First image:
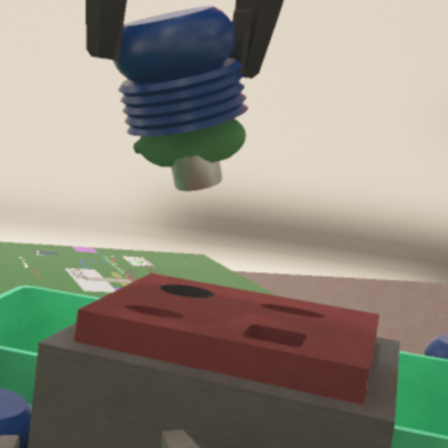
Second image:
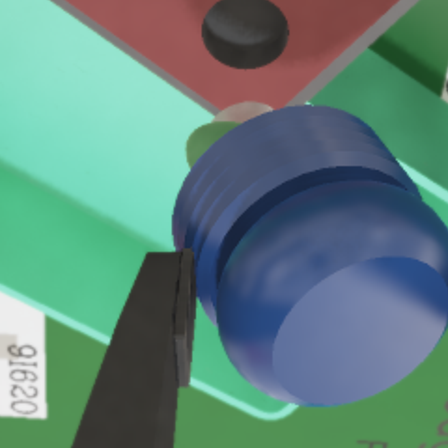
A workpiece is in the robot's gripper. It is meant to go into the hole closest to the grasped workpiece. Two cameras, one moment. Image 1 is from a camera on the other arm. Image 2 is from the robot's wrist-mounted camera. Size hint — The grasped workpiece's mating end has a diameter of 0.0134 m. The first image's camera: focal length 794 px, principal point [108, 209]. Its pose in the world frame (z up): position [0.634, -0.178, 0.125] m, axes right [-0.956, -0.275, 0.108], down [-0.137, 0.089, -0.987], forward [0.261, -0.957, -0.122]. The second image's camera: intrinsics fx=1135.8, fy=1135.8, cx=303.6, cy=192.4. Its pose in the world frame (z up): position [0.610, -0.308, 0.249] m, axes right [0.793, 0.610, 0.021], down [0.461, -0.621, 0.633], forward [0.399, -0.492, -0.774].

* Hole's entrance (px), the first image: [186, 290]

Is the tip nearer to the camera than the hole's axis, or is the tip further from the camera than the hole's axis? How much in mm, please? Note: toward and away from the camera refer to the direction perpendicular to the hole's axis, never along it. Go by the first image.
Further, 0.3 mm

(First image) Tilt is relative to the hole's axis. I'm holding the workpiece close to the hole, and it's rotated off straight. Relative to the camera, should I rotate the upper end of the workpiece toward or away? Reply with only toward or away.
away
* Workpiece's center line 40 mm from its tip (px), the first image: [171, 39]
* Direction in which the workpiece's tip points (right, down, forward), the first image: [0.21, 0.94, 0.27]
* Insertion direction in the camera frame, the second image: [-0.02, -0.63, 0.77]
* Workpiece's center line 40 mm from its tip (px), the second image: [344, 302]

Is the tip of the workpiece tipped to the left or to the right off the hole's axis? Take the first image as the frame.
Right

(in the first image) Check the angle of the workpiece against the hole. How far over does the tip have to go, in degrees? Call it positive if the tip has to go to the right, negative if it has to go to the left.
-17°
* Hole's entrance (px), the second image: [245, 32]
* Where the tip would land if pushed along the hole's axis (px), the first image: [185, 290]
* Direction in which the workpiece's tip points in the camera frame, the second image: [-0.37, -0.56, 0.74]
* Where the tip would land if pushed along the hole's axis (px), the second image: [245, 34]
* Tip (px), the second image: [241, 137]
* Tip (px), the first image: [199, 183]
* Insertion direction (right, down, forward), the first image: [-0.11, 0.99, 0.12]
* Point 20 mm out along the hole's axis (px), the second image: [242, 97]
